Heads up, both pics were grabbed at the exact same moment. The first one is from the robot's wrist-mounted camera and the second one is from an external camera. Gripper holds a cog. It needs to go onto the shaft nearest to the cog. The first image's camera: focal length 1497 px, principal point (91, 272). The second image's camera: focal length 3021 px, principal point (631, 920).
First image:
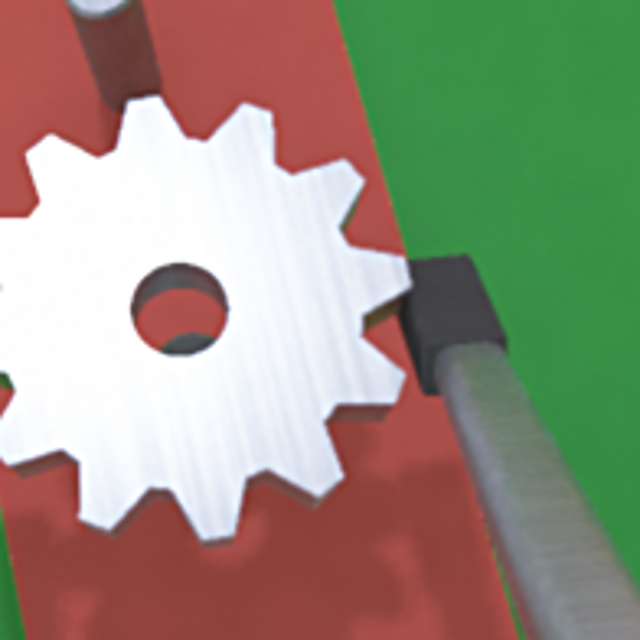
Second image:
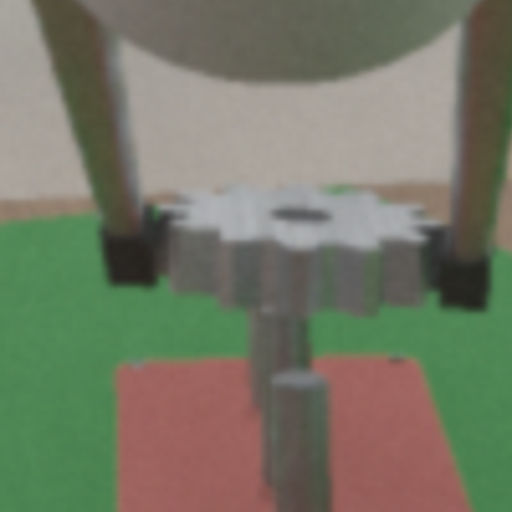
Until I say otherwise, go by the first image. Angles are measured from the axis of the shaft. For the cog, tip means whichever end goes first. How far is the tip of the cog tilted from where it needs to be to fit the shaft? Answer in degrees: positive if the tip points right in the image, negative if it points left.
-3°
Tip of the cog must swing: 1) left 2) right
2
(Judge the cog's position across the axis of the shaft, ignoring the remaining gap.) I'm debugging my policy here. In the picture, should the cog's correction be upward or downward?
Downward
